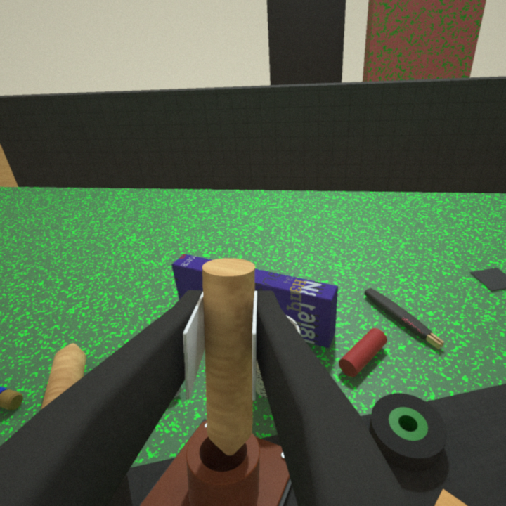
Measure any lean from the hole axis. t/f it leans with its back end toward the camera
false
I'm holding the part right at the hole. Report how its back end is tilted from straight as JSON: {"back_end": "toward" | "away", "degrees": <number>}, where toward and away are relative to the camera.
{"back_end": "away", "degrees": 3}
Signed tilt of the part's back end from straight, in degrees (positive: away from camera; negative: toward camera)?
+3°
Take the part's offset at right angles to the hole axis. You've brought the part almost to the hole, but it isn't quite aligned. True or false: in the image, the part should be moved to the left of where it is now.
True
